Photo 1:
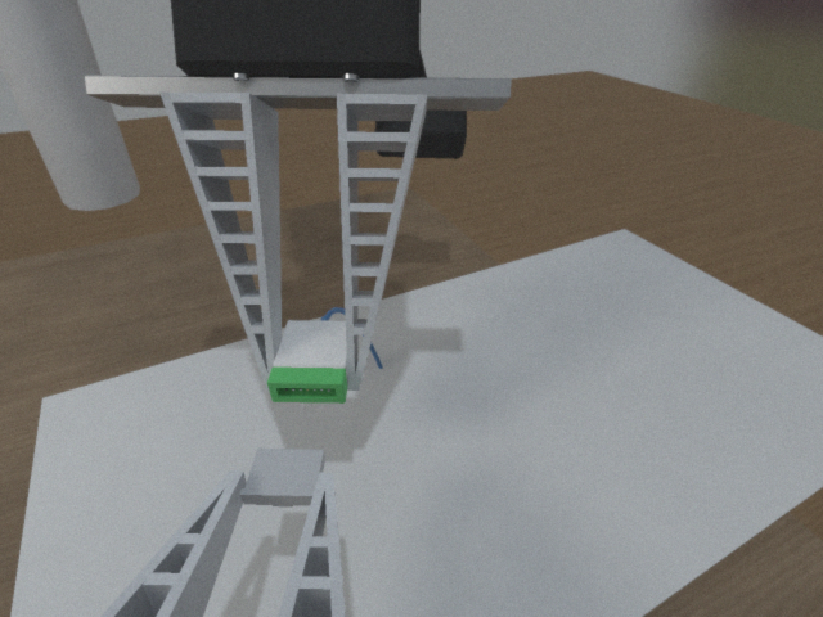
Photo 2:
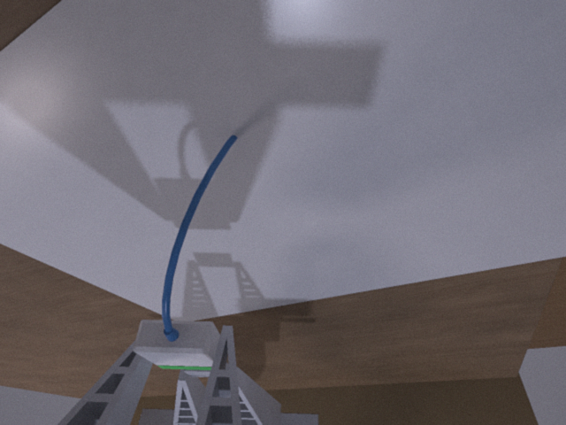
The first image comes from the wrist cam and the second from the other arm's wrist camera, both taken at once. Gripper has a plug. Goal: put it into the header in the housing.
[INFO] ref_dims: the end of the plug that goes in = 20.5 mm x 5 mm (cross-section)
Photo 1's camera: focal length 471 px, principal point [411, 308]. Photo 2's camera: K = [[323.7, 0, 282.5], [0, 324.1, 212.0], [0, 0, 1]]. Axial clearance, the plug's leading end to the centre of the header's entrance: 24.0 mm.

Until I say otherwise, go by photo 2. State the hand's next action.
It's lined up and straight, so push it straight in.
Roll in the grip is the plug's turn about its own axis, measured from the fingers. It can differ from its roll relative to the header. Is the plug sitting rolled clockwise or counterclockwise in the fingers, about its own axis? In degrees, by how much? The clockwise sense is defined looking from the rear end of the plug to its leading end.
0°
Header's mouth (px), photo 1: [306, 393]
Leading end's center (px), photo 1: [292, 452]
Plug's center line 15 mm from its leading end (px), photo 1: [280, 498]
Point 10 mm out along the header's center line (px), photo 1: [301, 416]
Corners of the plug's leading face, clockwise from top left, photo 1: [257, 447], [323, 448], [325, 458], [261, 456]
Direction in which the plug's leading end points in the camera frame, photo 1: [0.02, -0.64, 0.77]
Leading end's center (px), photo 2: [205, 366]
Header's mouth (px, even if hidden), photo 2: [194, 355]
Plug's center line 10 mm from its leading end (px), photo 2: [208, 369]
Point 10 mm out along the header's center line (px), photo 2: [199, 360]
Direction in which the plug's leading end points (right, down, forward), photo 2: [0.01, -0.57, -0.82]
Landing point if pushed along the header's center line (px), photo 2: [194, 355]
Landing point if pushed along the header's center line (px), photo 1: [306, 393]
